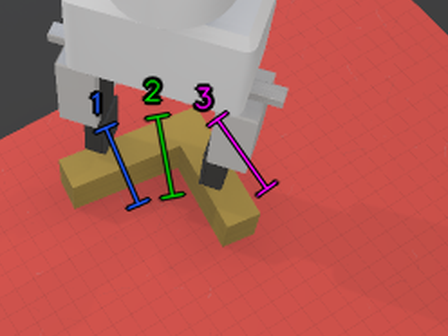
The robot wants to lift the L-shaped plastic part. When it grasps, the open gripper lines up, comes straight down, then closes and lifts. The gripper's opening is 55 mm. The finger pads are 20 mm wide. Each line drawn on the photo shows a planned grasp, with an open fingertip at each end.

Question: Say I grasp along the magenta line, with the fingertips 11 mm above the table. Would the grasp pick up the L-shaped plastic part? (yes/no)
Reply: no
